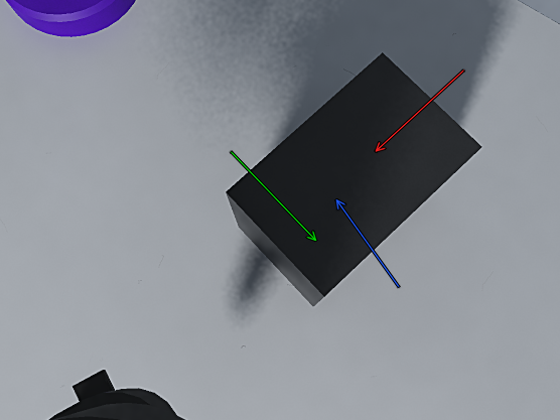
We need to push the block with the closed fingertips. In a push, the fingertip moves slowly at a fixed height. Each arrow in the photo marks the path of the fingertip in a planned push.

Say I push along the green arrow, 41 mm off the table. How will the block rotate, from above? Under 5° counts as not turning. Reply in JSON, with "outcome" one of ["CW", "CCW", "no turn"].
{"outcome": "CCW"}
